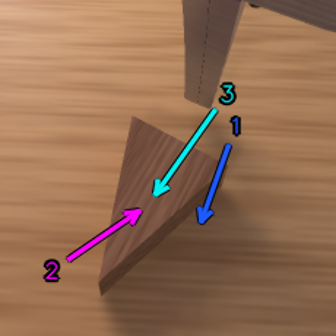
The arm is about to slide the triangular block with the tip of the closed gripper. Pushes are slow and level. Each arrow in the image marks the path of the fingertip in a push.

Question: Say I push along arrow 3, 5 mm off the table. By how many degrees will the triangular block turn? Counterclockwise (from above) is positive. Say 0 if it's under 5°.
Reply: 0
